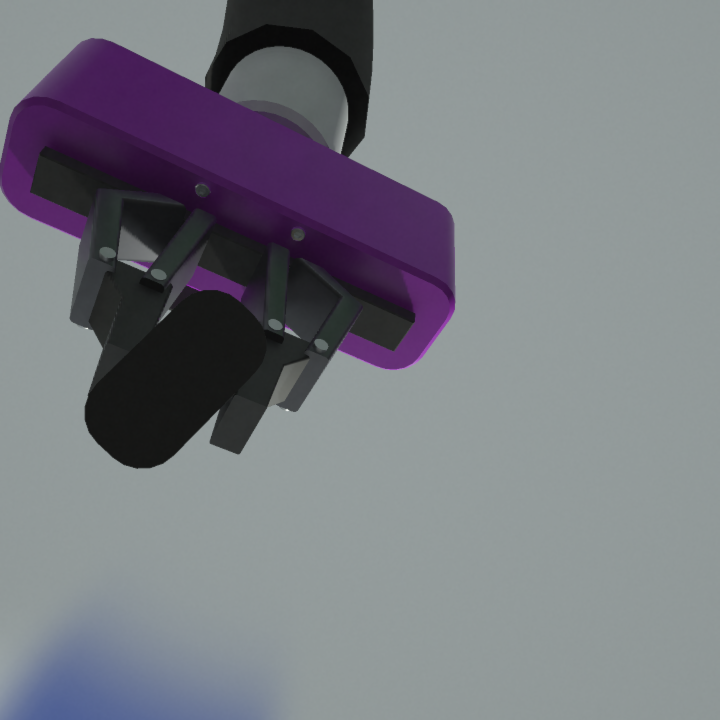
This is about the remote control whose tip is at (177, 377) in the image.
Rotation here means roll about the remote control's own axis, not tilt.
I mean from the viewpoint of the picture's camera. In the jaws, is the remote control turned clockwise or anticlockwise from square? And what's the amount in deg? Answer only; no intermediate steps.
clockwise, 22°

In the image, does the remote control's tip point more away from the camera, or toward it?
toward

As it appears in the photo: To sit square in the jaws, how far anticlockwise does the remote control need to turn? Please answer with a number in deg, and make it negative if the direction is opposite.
+22

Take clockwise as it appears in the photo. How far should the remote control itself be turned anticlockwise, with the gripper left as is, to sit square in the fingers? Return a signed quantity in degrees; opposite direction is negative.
+22

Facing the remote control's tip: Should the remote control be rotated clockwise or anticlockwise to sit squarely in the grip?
anticlockwise
